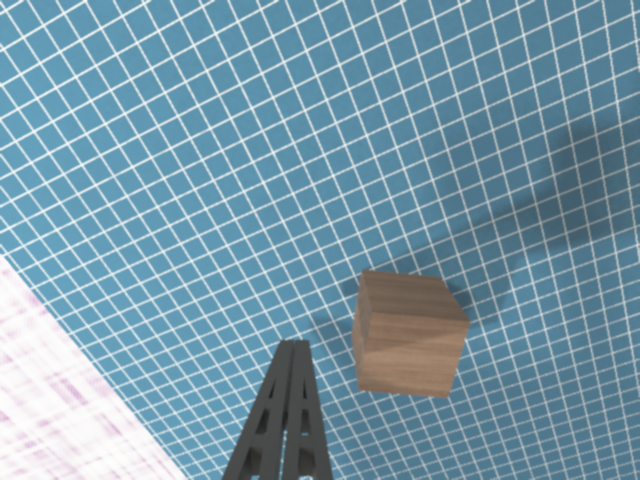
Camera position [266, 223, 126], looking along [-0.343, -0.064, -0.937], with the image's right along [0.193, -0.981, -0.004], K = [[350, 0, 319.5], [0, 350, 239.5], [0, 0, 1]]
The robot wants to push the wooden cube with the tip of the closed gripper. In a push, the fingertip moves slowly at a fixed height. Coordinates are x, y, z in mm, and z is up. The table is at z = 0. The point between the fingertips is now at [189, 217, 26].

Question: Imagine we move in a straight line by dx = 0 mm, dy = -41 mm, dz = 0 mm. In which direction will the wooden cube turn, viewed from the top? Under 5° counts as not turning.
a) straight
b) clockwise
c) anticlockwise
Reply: c

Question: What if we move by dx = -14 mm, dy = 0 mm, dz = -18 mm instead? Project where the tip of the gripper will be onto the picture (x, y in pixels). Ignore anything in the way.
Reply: [292, 347]

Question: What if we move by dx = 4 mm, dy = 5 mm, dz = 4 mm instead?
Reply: [280, 342]
